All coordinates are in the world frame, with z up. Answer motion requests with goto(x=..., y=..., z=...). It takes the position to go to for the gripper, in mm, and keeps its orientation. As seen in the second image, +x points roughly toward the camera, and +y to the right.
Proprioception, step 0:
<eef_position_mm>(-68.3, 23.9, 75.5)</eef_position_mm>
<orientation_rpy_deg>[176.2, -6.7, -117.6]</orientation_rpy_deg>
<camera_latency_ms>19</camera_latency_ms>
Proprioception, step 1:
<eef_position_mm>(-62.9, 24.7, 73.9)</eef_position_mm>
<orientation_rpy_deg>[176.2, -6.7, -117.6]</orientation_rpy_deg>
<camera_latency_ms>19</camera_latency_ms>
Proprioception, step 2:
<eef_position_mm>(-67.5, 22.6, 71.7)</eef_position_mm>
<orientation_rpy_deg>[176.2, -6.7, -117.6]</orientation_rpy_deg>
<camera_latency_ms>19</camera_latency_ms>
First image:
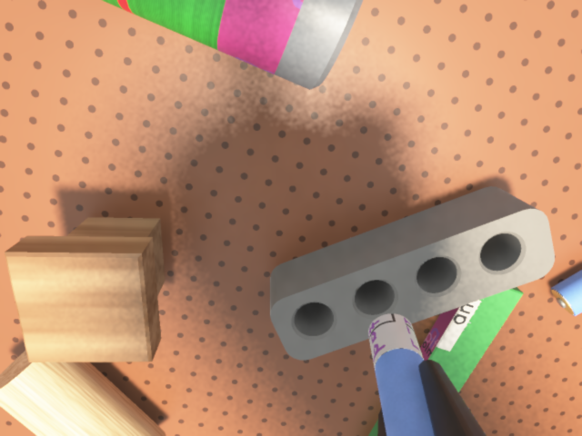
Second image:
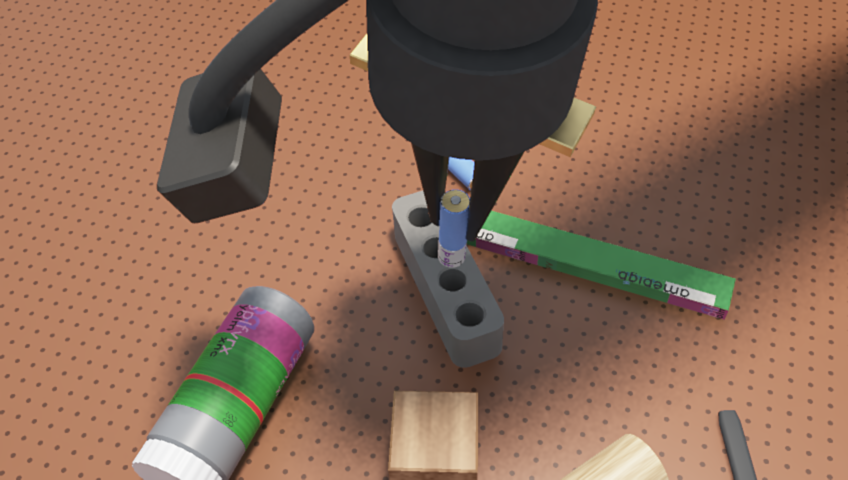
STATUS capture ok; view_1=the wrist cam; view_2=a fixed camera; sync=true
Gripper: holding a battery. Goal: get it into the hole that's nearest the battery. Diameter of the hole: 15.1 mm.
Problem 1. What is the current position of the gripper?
(-67.5, 22.6, 71.7)
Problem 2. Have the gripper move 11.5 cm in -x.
goto(x=-182.5, y=22.6, z=71.7)
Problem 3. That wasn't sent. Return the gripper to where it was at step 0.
goto(x=-68.3, y=23.9, z=75.5)
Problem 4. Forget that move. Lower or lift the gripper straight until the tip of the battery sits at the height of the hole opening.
goto(x=-67.5, y=22.6, z=51.6)
